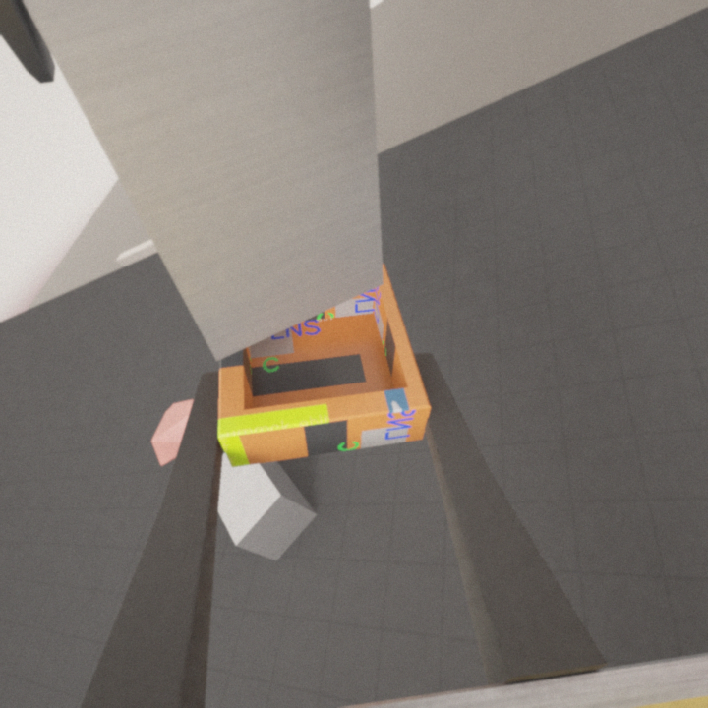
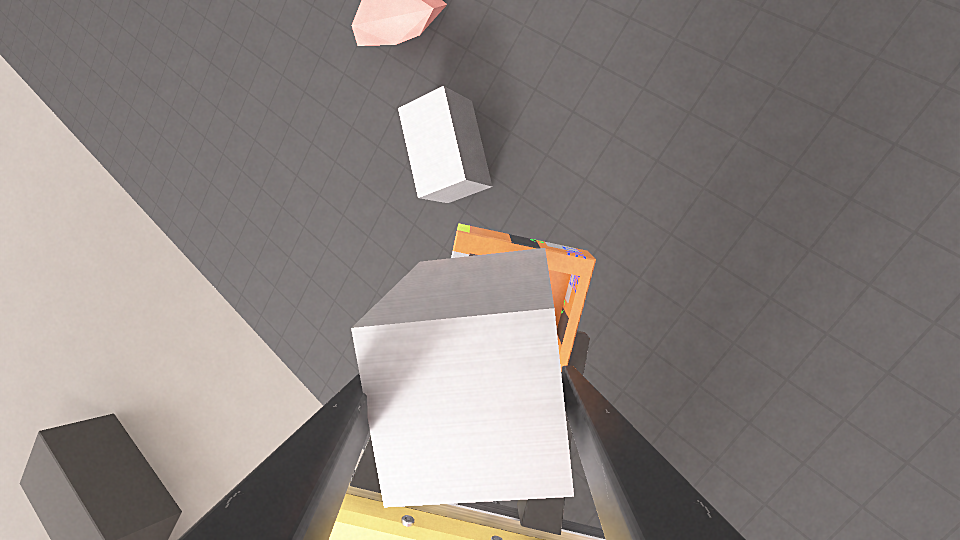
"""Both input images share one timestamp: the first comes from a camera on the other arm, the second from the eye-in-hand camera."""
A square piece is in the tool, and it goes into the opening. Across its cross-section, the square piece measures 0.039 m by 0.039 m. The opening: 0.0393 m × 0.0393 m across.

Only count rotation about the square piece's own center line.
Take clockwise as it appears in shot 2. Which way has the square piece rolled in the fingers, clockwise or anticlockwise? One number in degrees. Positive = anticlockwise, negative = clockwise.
9

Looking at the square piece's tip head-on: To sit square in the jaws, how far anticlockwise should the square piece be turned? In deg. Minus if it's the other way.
9
